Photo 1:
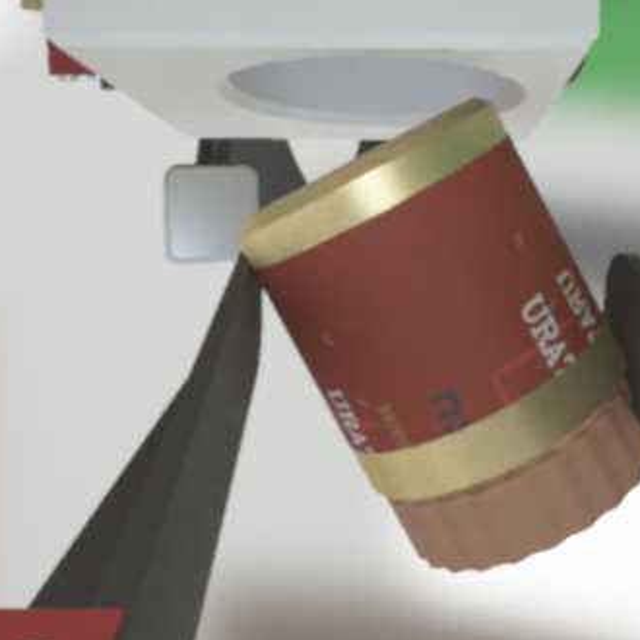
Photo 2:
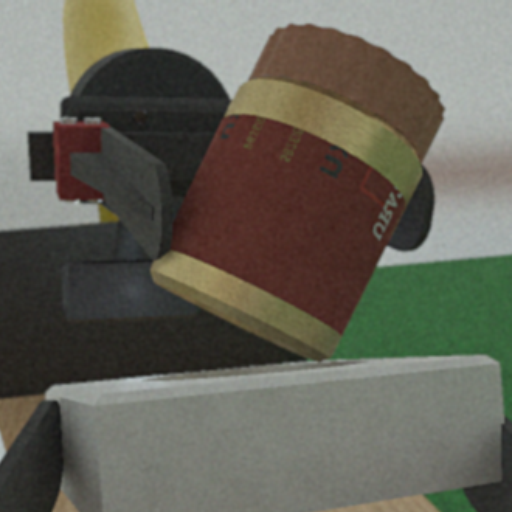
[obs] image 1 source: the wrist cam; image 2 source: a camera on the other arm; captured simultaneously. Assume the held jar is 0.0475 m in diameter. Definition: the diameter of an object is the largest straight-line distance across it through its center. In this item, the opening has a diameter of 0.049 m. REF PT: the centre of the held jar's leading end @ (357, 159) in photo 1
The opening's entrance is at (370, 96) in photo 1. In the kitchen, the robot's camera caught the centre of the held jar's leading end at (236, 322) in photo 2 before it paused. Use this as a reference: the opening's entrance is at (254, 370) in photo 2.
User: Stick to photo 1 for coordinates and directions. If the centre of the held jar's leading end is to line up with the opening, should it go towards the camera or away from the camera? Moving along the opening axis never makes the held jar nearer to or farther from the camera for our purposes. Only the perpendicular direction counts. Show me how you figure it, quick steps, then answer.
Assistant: Photo 1: leading end at (357, 159), opening at (370, 96)
Photo 2: leading end at (236, 322), opening at (254, 370)
Let g be the gap along the axis, d the offset away from photo 1's camera, and s the offset to the right in photo 1
s ≈ -1.9 mm
In photo 1 it looks 10.3 mm out along the axis: 0.98 g + 0.22 d = 10.3
In photo 2 it looks -3.4 mm across the axis (right is positive): 0.31 d + 0.95 s = -3.4
Solving: g = 11.7 mm, d = -5.1 mm
Answer: away
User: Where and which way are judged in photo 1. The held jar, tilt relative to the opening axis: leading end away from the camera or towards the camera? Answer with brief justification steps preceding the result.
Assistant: If it were straight, the held jar would be seen about 81° from end-on
It's seen about 91° from end-on
Its back end leans 91 - 81 = 10° away from the camera, so its leading end points towards the camera
Answer: towards
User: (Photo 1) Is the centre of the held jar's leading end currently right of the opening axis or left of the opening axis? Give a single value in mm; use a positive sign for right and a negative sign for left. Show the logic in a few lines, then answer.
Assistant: Leading end at (357, 159), opening at (370, 96)
Gap along the axis ≈ 11.7 mm
Pushed straight in, it lands at (359, 90)
Its miss has a component of 11.5 px left
Scale that way ≈ 5.89 px/mm
Offset = 11.5 / 5.89 = 2.0 mm
Answer: -2.0
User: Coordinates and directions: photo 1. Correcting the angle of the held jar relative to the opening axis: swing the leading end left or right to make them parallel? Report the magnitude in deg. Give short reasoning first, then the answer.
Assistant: Leading end at (357, 159)
50 mm back along its center line: (497, 420)
If it were straight, that would be at (349, 468)
The difference has a component of 150.3 px right
At about 6.09 px/mm, that's 150.3 / 6.09 = 24.7 mm
Its back end leans asin(24.7 / 50) = 30° that way, so its leading end points left
Answer: 30° right
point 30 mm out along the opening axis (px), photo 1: (366, 271)
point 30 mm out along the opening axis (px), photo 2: (243, 241)
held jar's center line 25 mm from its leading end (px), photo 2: (282, 227)
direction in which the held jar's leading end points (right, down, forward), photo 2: [-0.44, 0.90, 0.04]
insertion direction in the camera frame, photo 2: [0.09, 1.00, 0.01]
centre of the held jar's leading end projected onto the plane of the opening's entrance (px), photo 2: (240, 371)
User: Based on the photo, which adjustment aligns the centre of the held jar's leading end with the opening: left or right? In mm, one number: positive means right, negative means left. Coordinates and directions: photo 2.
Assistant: 3.3
